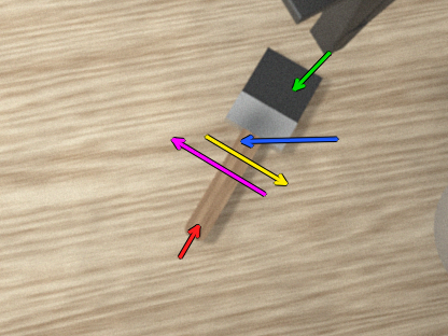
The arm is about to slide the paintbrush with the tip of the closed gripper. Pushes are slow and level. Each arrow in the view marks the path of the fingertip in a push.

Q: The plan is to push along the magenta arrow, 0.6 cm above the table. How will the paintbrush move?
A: It slides, and turns clockwise by about 45° (seen from above).
